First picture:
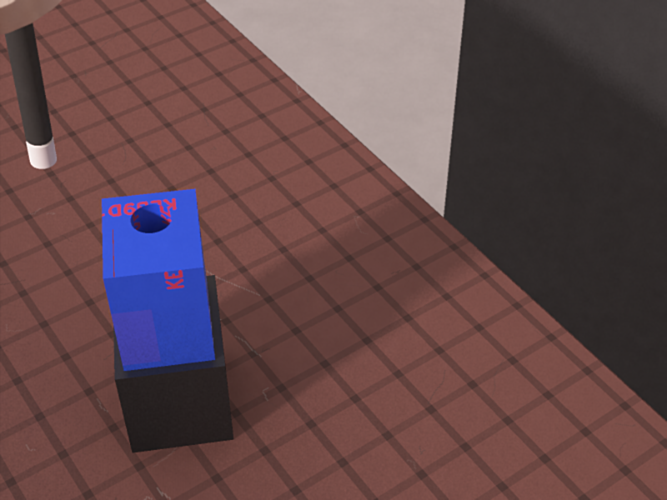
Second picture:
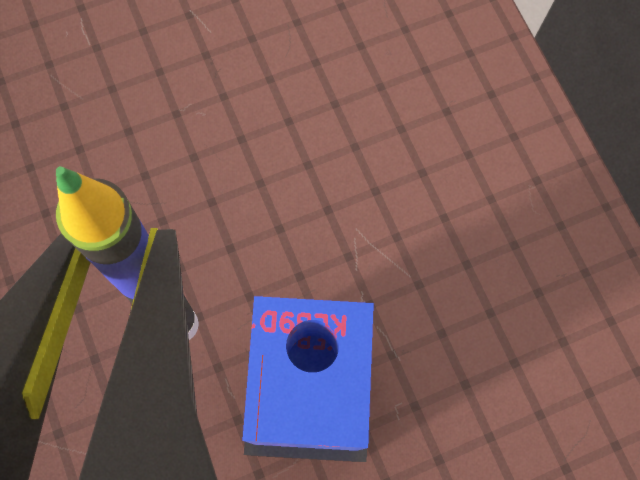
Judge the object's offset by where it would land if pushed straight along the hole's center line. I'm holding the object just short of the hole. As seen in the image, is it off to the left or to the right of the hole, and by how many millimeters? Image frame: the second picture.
To the left, 34.6 mm
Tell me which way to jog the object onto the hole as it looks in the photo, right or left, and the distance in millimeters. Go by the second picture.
Right, 34.6 millimeters
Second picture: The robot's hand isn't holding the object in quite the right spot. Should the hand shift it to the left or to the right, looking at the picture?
It should shift it to the right.
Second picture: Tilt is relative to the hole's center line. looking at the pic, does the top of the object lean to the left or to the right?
right
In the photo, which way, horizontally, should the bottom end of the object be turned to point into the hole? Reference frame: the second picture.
Right
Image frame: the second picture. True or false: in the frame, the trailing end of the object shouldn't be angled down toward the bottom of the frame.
True
